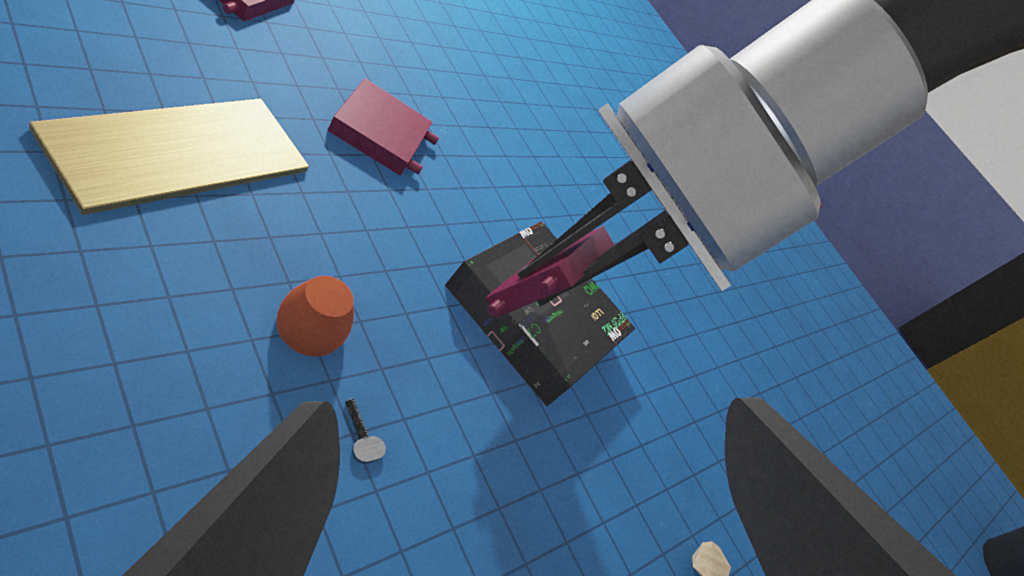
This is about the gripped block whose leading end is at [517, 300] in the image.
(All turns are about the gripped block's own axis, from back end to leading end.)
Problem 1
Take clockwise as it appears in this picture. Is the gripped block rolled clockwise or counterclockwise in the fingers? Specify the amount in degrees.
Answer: clockwise, 6°
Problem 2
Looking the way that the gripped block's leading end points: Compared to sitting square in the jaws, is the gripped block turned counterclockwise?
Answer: yes
